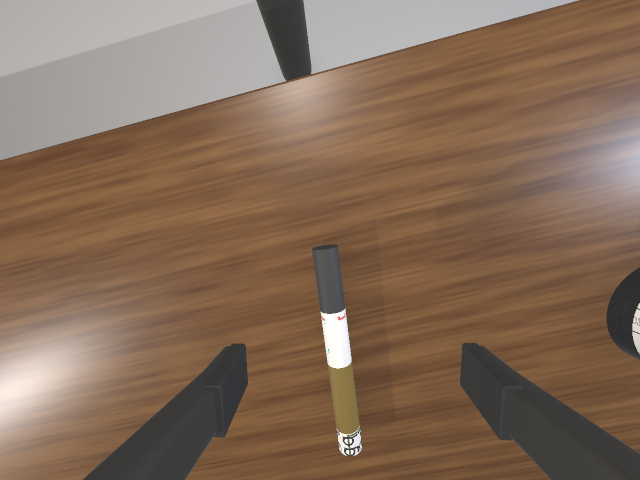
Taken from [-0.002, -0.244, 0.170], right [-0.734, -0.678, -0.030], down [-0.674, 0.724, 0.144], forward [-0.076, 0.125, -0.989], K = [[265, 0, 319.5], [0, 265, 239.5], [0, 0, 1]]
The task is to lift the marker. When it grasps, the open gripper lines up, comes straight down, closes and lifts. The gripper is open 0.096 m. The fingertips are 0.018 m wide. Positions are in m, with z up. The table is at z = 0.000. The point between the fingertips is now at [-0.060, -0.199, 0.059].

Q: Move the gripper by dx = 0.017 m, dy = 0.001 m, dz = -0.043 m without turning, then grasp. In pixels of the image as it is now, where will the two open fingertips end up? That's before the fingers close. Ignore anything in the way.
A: [246, 304] and [404, 303]

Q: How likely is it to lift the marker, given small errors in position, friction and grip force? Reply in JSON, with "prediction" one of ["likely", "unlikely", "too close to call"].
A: {"prediction": "unlikely"}
